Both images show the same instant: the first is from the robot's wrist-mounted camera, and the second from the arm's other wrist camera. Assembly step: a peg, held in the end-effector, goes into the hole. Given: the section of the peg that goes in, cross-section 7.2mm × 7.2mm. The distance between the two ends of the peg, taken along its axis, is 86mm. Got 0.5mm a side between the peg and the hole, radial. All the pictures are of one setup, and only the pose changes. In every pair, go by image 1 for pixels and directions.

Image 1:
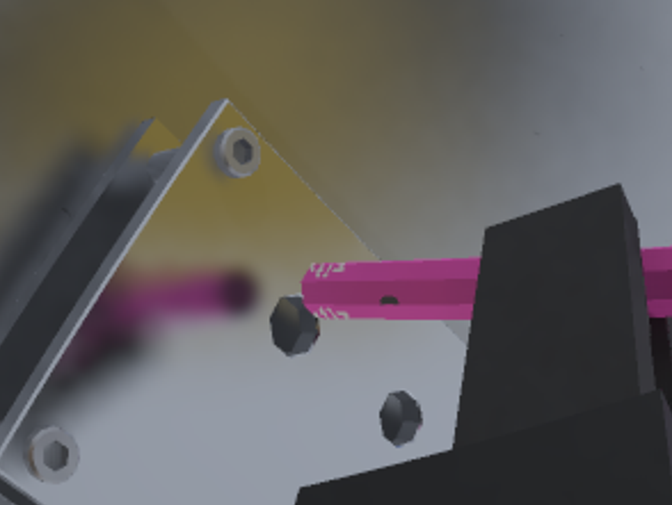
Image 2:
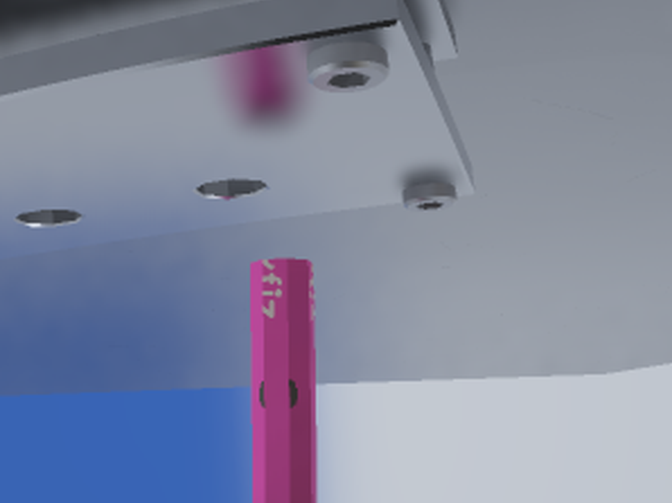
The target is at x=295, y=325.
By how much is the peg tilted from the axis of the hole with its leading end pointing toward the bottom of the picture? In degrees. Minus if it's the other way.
-1.6

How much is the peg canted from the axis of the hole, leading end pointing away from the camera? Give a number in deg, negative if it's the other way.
-2.8

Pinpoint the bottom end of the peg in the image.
x=321, y=290

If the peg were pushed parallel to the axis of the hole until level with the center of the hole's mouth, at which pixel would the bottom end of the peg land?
x=278, y=292

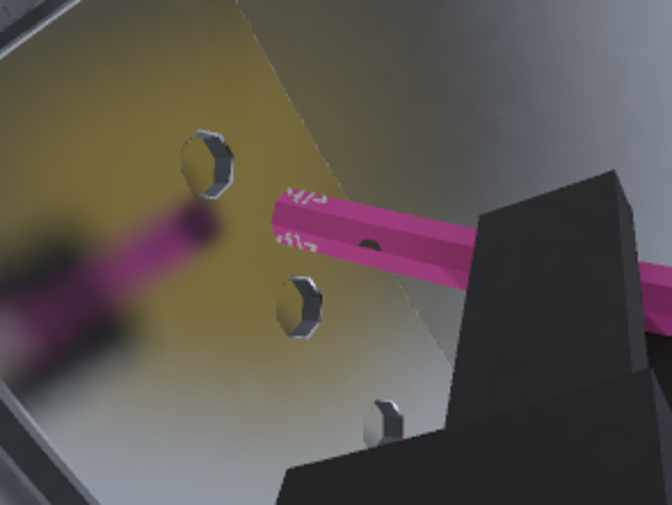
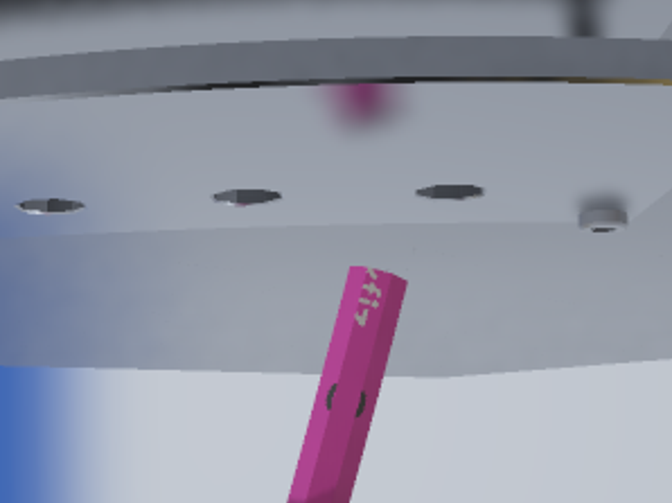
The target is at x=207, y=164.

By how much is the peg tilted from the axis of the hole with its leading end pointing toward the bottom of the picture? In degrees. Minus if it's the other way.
-14.1

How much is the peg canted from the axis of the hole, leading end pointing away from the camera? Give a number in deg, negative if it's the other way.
-7.3

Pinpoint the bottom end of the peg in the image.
x=290, y=216

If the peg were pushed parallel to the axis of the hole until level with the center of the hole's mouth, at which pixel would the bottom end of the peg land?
x=242, y=219

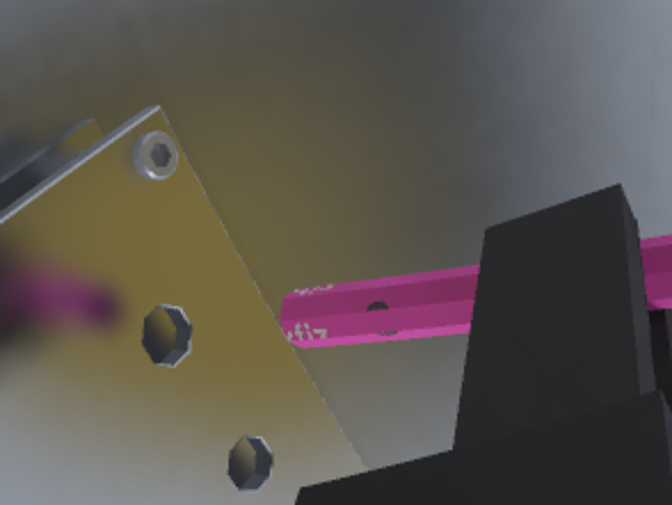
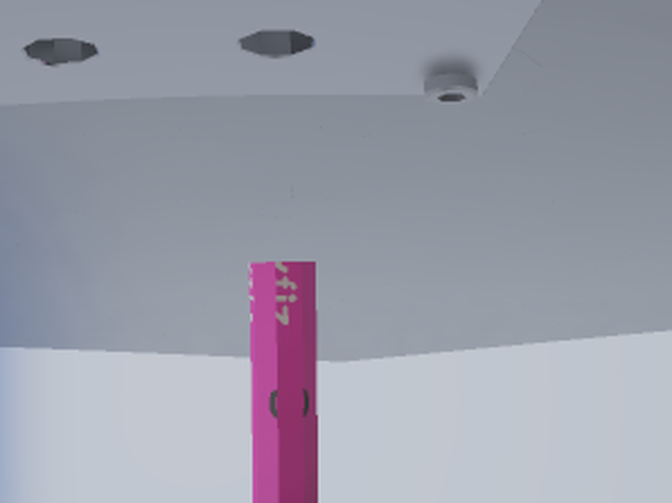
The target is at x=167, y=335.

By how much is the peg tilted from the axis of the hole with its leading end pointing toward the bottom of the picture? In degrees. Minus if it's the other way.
5.7

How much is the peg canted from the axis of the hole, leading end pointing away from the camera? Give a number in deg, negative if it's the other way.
-6.8

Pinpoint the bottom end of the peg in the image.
x=299, y=318

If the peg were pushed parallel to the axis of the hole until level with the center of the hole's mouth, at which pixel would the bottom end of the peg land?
x=189, y=314
